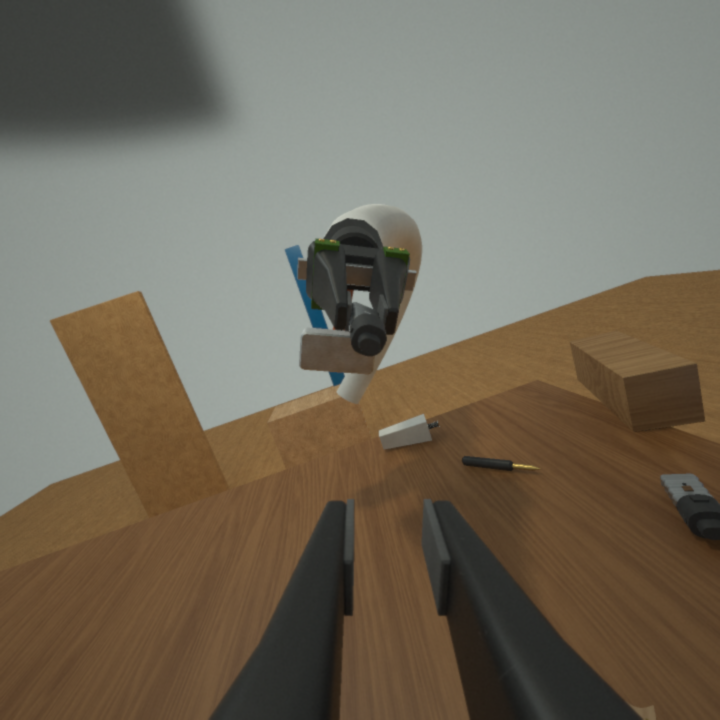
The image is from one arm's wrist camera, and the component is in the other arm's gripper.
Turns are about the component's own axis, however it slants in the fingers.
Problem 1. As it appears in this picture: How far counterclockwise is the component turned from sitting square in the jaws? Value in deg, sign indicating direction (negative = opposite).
-17
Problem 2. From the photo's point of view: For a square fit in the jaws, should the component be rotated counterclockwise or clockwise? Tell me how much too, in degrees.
17 deg counterclockwise
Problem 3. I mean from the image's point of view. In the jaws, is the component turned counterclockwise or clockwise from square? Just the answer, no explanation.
Clockwise
